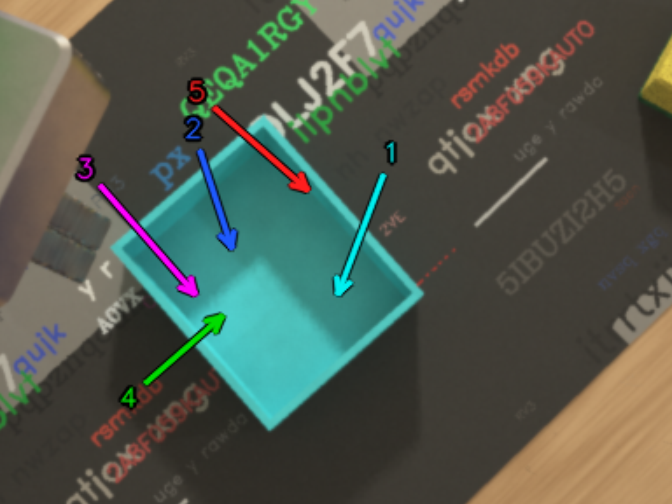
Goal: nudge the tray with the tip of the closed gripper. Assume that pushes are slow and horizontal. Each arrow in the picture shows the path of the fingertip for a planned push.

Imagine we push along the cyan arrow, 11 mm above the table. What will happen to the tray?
It slides, and turns clockwise by about 20° (seen from above).
